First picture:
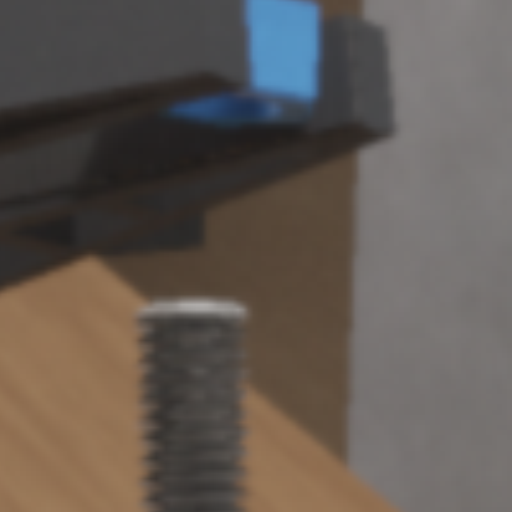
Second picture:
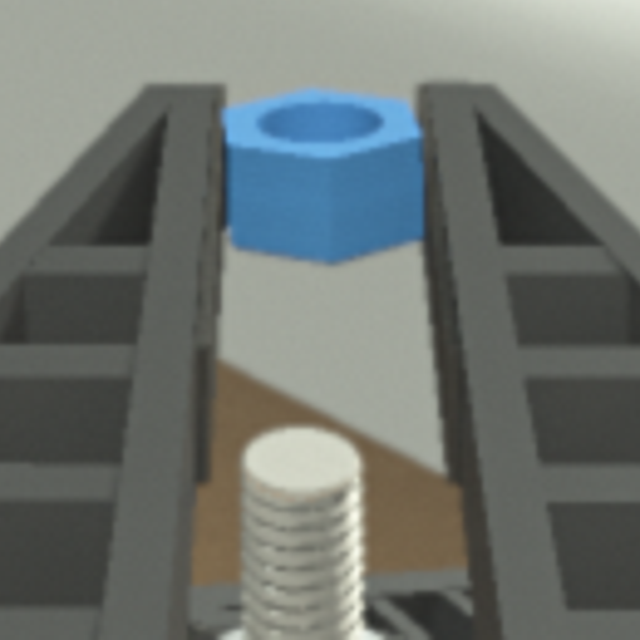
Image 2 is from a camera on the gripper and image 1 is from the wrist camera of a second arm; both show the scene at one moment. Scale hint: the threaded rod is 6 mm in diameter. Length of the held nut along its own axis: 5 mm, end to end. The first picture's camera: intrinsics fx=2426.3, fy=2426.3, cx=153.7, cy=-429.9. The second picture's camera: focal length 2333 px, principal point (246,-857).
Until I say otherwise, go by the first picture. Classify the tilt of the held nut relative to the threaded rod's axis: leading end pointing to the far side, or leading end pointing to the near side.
far side
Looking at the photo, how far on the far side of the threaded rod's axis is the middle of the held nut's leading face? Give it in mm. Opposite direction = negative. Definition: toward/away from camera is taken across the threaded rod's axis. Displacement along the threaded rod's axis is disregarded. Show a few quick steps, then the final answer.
The first picture: leading end at (220,106), threaded rod at (190,311)
The second picture: leading end at (322,226), threaded rod at (300,458)
Let g be the gap along the axis, d the offset away from the first picture's camera, and s the offset to the right in the first picture
s ≈ 1.8 mm
In the first picture it looks 10.3 mm out along the axis: 0.99 g - 0.15 d = 10.3
In the second picture it looks 1.2 mm across the axis (right is positive): -0.83 d - 0.55 s = 1.2
Solving: g = 10.0 mm, d = -2.6 mm
So: -2.6
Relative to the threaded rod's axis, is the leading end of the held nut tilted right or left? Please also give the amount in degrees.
left, 5°
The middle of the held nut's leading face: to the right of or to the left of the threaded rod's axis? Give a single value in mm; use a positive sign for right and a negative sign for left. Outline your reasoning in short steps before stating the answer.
Leading end at (220,106), threaded rod at (190,311)
Gap along the axis ≈ 10.0 mm
Pushed straight on, it lands at (225,302)
Its miss has a component of 35.2 px right
Scale that way ≈ 19.44 px/mm
Offset = 35.2 / 19.44 = 1.8 mm
So: +1.8
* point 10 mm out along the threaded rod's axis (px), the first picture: (186,118)
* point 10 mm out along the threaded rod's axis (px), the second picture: (298,254)
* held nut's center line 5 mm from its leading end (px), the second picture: (320,124)
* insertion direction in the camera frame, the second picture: [0.01, 1.00, -0.01]
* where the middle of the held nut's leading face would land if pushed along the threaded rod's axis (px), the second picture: (324,425)
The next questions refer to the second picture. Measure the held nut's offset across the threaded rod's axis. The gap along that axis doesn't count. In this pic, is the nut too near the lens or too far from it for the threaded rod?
Too far
